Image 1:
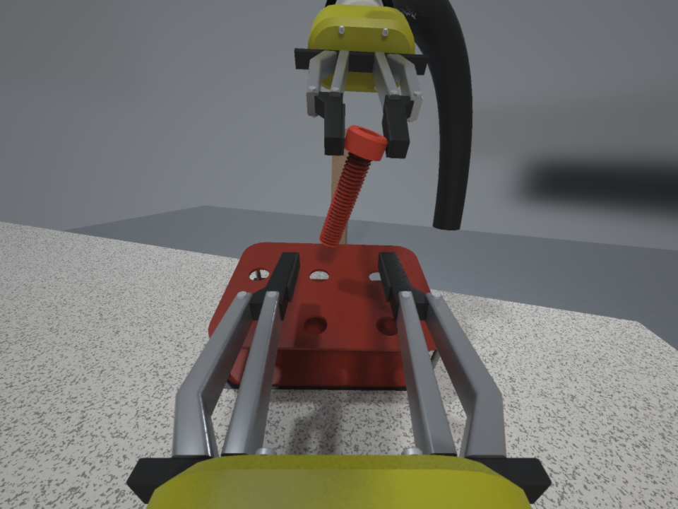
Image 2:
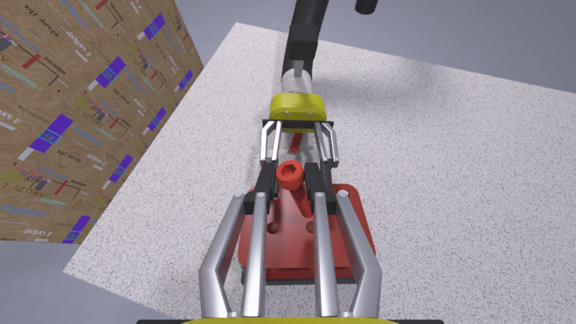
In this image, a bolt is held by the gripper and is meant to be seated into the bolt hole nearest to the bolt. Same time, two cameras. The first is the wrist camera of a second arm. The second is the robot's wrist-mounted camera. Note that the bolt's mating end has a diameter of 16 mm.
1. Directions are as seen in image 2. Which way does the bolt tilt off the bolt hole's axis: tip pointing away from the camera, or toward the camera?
Away
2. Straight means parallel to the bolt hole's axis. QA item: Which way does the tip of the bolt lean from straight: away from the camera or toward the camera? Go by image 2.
The tip leans 6° away from the camera.
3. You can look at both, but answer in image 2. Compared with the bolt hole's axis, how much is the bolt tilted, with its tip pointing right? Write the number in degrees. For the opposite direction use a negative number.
16
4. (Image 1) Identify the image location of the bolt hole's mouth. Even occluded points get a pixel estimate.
(319, 275)
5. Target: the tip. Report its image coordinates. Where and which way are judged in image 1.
(328, 241)
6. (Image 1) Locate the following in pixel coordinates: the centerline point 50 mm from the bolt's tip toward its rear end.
(352, 178)
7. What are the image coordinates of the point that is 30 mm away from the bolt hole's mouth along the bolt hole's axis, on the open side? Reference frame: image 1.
(318, 246)
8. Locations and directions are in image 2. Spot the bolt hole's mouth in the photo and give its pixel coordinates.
(312, 227)
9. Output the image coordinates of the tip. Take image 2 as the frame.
(308, 211)
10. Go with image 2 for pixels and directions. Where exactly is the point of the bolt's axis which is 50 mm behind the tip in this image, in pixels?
(297, 188)
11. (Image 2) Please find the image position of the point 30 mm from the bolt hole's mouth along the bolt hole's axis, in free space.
(314, 215)
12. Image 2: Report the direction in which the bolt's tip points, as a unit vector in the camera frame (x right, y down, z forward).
[0.28, 0.62, 0.73]
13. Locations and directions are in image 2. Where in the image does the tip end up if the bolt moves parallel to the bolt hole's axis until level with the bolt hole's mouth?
(306, 225)
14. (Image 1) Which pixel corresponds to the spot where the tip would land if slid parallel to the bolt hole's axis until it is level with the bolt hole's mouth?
(328, 277)
